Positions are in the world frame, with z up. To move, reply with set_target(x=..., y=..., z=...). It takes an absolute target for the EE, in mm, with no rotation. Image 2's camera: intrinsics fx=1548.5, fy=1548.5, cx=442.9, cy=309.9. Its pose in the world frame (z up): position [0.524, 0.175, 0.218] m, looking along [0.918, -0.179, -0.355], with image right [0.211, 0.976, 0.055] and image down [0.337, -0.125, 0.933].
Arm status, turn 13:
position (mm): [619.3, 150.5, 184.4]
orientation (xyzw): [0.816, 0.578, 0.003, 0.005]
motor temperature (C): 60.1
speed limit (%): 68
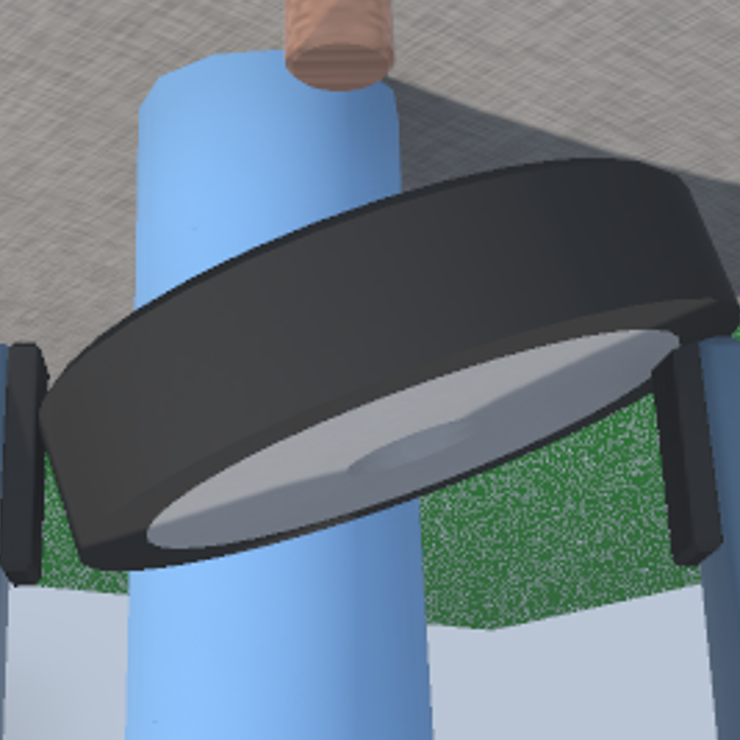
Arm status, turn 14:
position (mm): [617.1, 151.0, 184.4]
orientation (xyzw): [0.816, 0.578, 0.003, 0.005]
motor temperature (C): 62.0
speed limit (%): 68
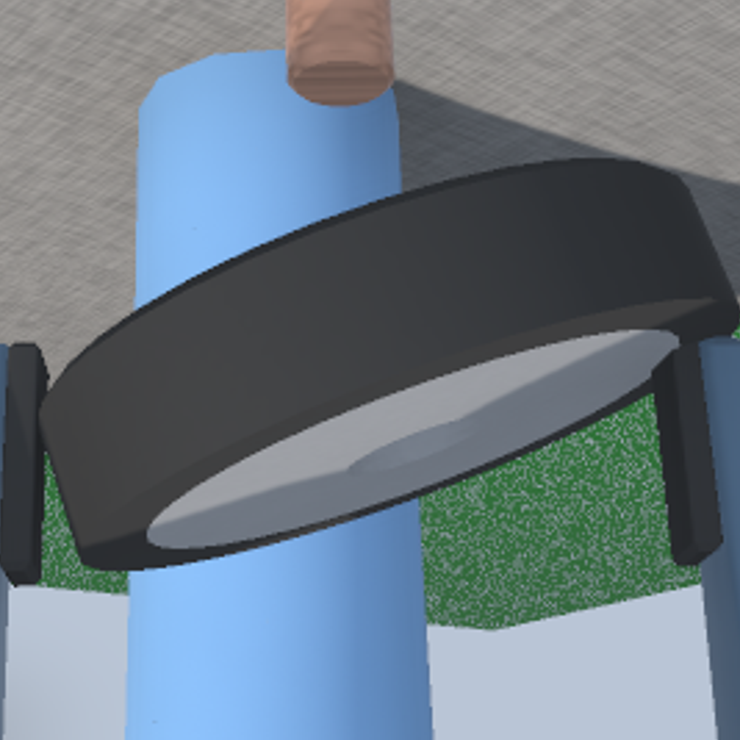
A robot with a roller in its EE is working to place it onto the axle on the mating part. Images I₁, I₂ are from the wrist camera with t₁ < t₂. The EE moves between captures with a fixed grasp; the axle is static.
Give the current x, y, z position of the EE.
[617.1, 151.0, 184.4]
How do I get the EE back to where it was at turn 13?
set_target(x=619.3, y=150.5, z=184.4)
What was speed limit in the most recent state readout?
68%
